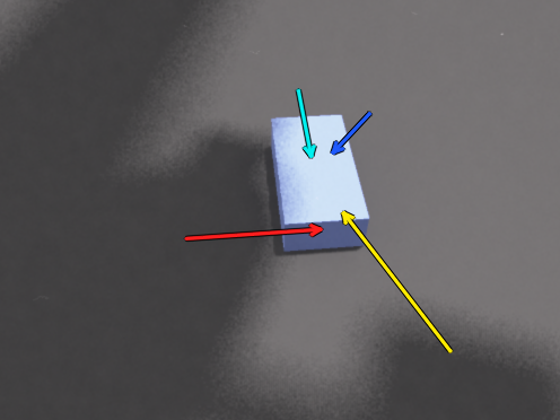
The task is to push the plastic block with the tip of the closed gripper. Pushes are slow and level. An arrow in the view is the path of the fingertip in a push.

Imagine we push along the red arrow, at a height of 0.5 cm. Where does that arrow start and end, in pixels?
From [186, 238] to [320, 229]

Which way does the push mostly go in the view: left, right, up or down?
right

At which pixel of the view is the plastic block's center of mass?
[314, 178]

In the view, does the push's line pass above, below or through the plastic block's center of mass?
Below it

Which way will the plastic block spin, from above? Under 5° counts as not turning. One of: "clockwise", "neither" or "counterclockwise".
counterclockwise
